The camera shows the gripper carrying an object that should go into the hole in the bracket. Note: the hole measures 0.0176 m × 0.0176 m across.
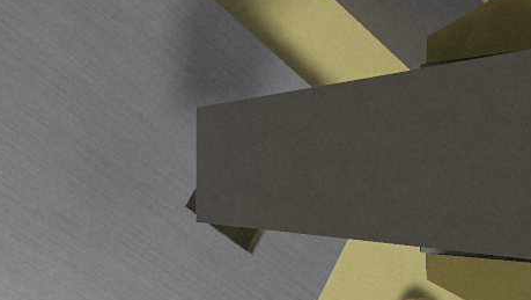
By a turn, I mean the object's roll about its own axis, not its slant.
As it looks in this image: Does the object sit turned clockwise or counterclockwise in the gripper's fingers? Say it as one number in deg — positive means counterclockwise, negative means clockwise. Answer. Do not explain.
0
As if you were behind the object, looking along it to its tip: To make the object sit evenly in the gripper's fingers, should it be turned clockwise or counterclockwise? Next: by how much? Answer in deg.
0°
